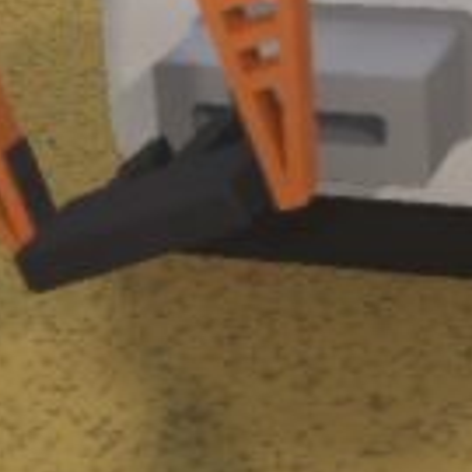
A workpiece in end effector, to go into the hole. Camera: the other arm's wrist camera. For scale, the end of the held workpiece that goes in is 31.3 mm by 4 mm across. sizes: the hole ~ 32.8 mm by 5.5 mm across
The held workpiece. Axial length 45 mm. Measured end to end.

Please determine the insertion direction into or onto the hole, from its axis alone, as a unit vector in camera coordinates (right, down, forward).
[0.26, -0.30, 0.92]
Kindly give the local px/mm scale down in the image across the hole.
5.8
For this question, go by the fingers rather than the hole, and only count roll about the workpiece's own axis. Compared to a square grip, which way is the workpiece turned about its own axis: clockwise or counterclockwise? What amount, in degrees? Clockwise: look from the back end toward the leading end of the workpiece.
3° counterclockwise
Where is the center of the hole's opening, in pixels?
(288, 124)
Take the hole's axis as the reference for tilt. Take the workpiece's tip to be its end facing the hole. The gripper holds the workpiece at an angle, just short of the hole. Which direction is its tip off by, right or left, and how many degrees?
Left, 3 degrees
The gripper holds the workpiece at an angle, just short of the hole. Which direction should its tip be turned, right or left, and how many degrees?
Right, 3 degrees
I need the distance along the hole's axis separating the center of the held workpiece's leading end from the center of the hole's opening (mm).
5.0
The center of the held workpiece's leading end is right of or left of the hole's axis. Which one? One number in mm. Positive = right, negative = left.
-8.1
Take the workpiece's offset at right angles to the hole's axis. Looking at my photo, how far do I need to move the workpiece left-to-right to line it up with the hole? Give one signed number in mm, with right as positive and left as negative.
+8.1 mm
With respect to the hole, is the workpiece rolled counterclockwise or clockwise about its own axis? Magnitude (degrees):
21° counterclockwise
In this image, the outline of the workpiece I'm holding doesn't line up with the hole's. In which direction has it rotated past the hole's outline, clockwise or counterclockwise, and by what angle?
Counterclockwise, 21°.
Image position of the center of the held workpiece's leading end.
(229, 125)
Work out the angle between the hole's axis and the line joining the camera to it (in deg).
29
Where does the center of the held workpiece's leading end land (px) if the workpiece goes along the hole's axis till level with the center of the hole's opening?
(240, 114)
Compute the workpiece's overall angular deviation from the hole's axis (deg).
3
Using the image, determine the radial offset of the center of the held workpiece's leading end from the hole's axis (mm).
8.2
